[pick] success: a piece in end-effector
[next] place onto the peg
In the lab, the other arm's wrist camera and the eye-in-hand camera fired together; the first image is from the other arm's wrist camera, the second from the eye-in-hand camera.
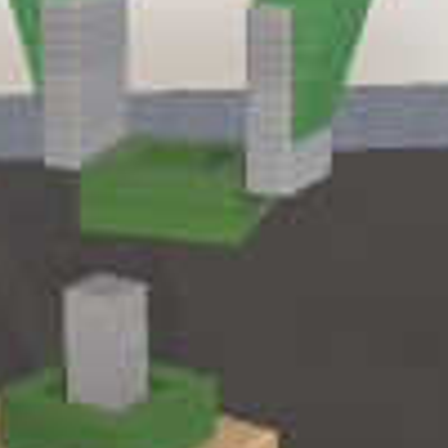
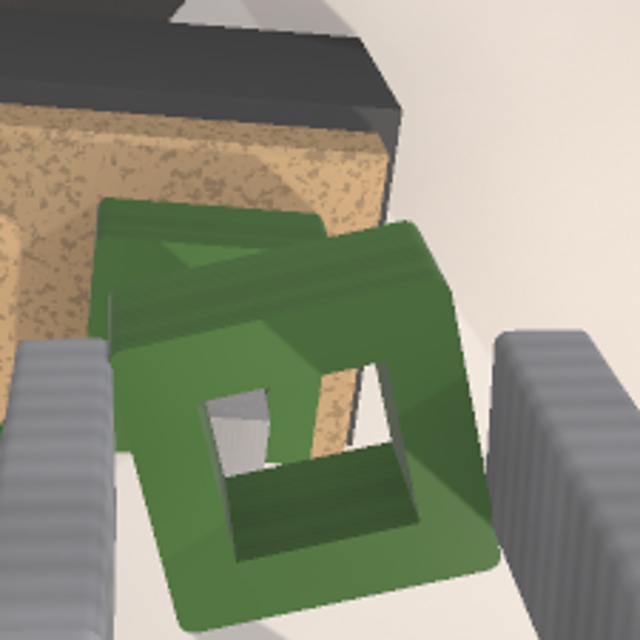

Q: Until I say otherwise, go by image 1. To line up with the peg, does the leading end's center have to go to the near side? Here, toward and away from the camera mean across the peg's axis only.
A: Yes
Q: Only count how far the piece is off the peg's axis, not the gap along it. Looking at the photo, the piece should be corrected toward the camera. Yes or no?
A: Yes
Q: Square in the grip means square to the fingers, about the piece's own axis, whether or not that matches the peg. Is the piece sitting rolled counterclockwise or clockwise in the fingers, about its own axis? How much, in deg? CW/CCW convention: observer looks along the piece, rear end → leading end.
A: Counterclockwise, 12 degrees
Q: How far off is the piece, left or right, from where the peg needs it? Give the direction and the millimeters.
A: 13.0 mm right
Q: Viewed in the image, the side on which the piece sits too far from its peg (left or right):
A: Right
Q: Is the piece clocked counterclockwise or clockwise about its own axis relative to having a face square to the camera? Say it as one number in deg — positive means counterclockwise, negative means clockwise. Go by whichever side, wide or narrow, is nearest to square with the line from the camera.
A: -16
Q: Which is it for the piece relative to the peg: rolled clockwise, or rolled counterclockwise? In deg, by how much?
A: Counterclockwise, 18 degrees
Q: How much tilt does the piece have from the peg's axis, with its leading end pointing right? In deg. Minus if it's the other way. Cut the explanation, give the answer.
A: -1
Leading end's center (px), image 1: (179, 215)
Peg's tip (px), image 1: (105, 285)
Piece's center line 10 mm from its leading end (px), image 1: (180, 160)
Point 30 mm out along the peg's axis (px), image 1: (101, 112)
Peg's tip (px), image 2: (216, 460)
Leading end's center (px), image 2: (291, 386)
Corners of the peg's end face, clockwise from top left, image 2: (172, 414), (270, 421), (259, 504), (163, 498)
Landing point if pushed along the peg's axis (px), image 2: (278, 328)
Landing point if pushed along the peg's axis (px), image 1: (180, 267)
